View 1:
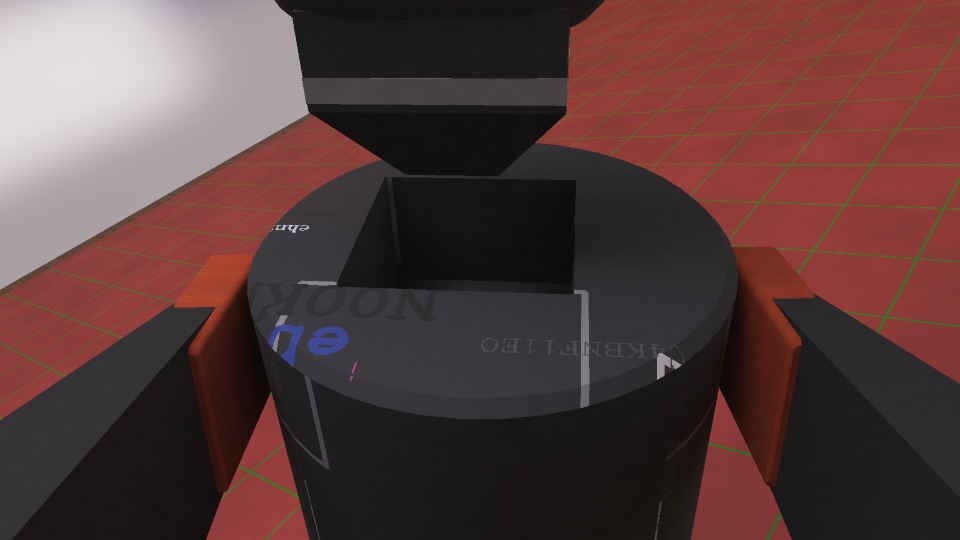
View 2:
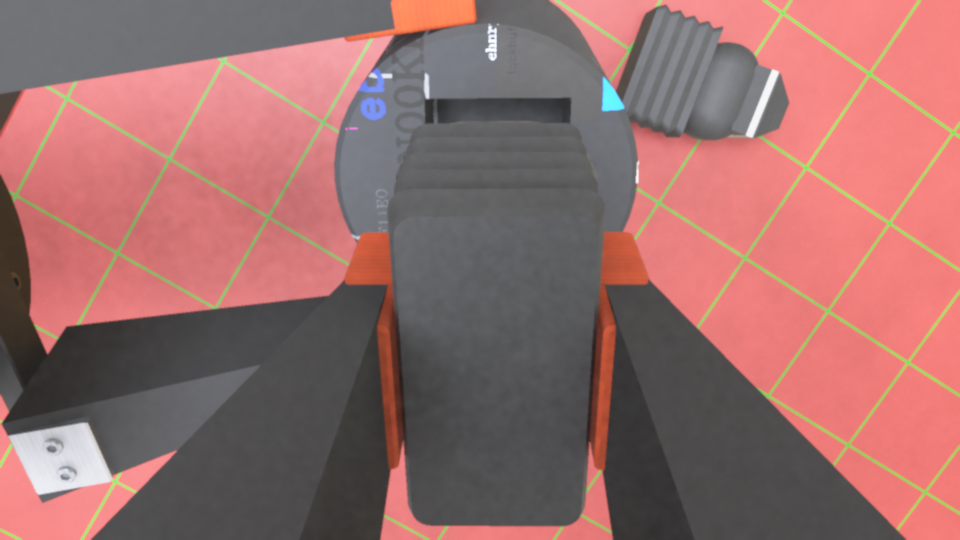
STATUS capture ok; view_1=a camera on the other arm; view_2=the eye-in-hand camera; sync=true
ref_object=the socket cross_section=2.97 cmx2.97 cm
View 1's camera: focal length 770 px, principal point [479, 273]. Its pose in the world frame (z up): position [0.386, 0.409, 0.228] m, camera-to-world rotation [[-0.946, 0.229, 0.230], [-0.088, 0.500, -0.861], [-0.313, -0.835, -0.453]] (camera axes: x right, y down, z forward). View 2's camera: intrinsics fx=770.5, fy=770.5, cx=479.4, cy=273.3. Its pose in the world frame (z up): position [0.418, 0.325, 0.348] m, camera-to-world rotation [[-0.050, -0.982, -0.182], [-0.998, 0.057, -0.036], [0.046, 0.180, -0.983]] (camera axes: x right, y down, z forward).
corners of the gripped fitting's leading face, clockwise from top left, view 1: [421, 135], [506, 136], [498, 176], [405, 174]
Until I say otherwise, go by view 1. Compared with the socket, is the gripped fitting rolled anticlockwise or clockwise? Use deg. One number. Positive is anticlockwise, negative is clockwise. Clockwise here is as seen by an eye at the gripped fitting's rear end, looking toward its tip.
0
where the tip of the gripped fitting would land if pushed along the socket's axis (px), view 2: [495, 165]
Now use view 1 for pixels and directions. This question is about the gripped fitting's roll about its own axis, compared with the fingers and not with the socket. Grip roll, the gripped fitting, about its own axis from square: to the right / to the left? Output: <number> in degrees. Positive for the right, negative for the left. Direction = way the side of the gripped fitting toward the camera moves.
0
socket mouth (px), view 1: [467, 228]
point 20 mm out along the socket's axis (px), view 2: [497, 203]
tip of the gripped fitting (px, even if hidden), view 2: [495, 184]
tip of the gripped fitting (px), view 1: [458, 155]
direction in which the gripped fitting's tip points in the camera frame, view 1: [0.04, 0.82, 0.56]
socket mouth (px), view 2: [497, 168]
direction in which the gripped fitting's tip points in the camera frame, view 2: [0.02, -0.46, 0.89]
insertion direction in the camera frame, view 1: [0.04, 0.82, 0.56]
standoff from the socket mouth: 11.3 mm
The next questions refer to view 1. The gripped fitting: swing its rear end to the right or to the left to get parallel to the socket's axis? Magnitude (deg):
0°
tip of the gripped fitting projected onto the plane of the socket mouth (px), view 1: [462, 229]
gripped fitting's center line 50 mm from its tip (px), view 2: [496, 310]
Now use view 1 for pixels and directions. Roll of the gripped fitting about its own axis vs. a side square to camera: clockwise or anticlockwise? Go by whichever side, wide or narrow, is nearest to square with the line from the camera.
clockwise
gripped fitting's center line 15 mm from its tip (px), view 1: [451, 40]
